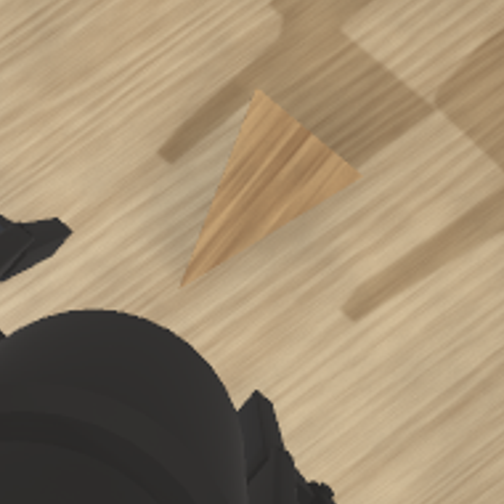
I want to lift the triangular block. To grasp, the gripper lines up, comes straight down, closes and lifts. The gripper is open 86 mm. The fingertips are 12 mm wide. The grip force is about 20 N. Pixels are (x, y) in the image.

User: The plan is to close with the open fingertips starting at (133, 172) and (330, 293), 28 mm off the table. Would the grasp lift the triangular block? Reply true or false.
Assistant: true
